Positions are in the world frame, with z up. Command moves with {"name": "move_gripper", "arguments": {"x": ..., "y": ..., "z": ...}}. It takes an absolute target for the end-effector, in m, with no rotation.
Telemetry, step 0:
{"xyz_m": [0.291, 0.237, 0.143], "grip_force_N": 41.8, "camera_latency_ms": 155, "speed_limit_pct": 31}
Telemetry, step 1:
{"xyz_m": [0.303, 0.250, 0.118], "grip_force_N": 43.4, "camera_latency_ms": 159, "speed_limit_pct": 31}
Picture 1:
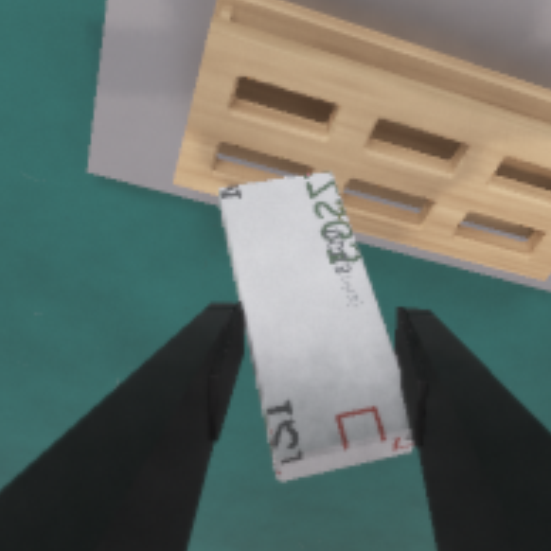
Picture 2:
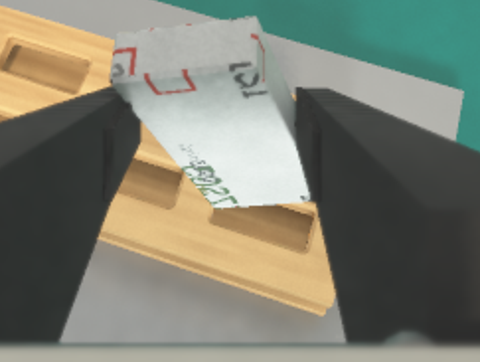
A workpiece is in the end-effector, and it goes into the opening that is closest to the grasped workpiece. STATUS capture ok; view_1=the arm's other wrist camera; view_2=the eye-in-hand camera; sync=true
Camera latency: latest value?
159 ms

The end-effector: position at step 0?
[0.291, 0.237, 0.143]

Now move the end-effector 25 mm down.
{"name": "move_gripper", "arguments": {"x": 0.303, "y": 0.250, "z": 0.093}}

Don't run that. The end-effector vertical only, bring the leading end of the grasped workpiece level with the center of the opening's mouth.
{"name": "move_gripper", "arguments": {"x": 0.303, "y": 0.250, "z": 0.080}}
